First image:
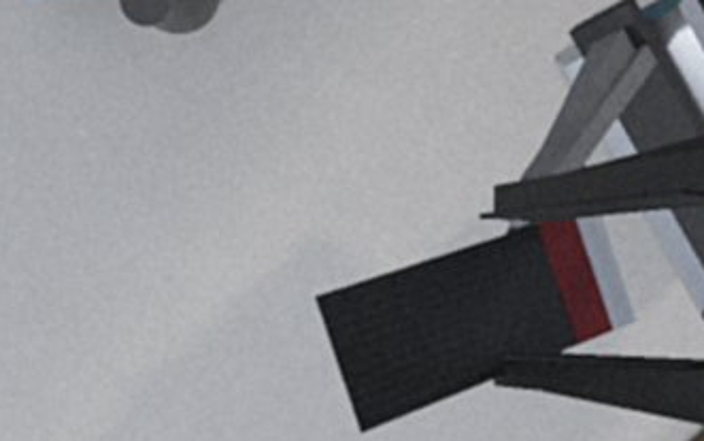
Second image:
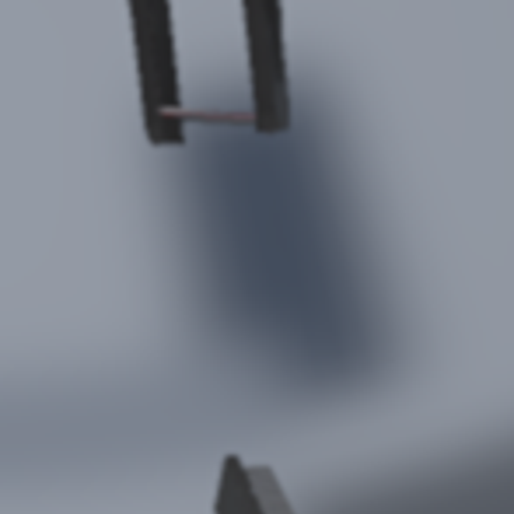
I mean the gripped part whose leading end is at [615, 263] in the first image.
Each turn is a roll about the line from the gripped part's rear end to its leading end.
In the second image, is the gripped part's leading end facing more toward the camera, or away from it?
Toward

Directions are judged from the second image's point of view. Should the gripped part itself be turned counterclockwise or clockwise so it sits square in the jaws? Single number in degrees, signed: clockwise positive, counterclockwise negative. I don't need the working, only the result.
-9
